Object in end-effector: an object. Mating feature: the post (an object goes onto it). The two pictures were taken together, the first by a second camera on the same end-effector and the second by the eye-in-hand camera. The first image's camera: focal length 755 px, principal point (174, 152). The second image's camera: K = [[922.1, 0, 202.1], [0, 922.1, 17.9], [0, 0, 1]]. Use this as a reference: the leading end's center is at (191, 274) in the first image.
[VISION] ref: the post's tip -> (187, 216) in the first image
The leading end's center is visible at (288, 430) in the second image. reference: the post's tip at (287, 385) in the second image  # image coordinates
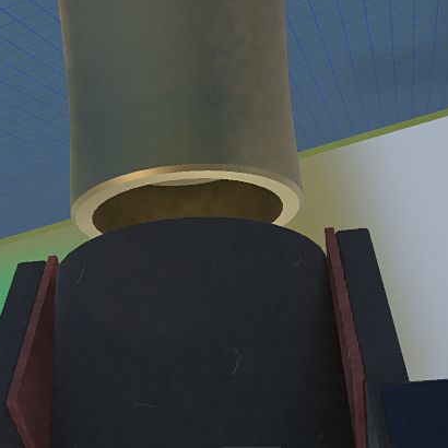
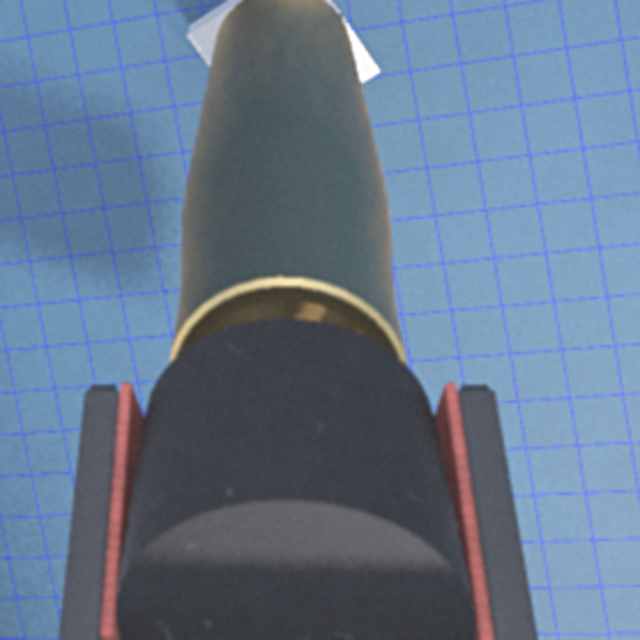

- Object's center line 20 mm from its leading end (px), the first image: (200, 436)
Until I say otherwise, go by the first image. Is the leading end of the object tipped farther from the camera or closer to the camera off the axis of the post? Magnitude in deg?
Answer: Farther, 5 degrees
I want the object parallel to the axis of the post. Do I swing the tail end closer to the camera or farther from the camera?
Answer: Farther
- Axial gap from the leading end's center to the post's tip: 8.0 mm
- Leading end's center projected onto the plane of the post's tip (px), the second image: (287, 385)
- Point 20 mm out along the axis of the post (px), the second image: (289, 510)
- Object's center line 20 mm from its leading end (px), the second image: (292, 589)
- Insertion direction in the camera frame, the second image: [0.08, -0.30, 0.95]
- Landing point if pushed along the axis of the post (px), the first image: (187, 216)
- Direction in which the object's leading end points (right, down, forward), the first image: [-0.04, -0.86, 0.51]
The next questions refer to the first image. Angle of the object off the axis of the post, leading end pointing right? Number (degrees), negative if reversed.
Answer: 1
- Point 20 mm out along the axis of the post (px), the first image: (199, 369)
